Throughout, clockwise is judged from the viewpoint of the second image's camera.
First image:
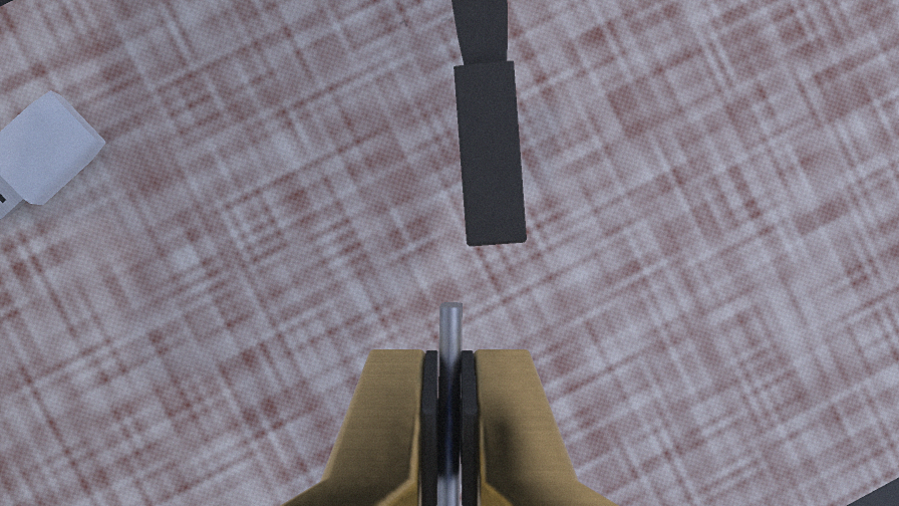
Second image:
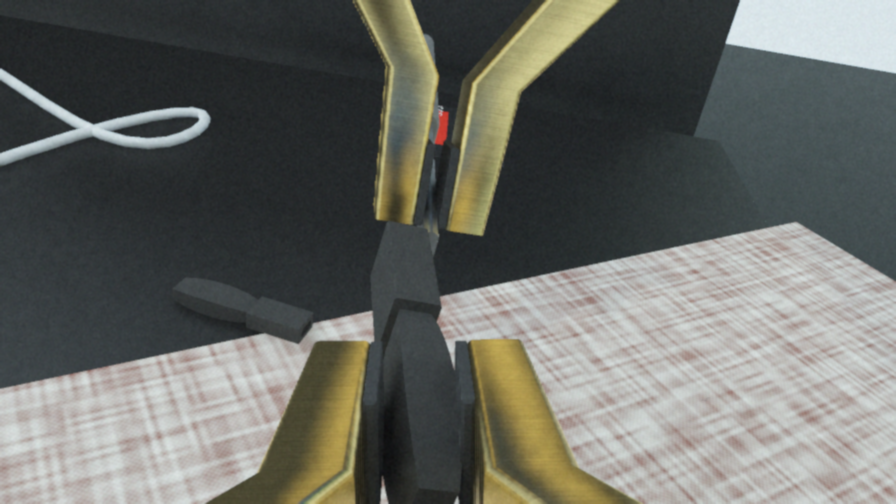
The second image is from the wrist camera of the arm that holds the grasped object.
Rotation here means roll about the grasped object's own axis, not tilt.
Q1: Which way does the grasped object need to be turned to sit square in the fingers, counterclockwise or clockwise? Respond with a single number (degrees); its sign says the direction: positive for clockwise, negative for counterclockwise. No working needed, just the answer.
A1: -16
